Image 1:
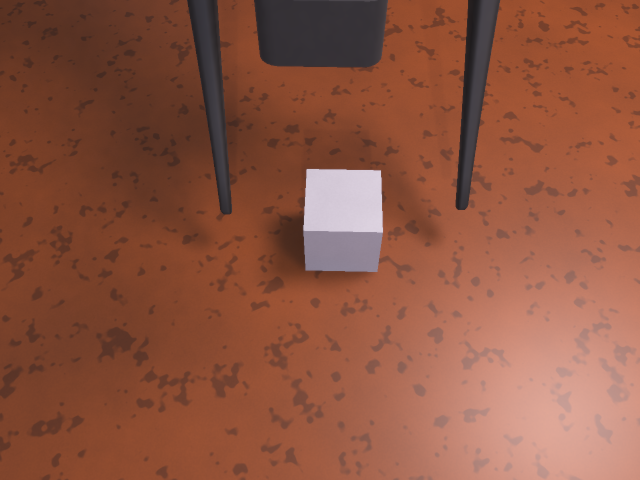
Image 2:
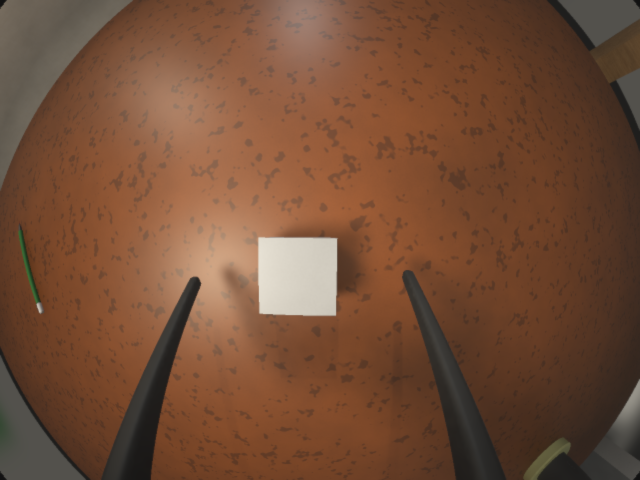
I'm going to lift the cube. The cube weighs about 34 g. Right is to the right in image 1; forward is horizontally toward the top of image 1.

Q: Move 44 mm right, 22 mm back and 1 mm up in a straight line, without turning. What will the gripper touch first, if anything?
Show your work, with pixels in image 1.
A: Path of the gripper's tip: [344, 210] to [445, 249]
Height above the table: 21 mm to 22 mm
After 39 mm, a finger hits the cube at [305, 243].
Answer: The cube
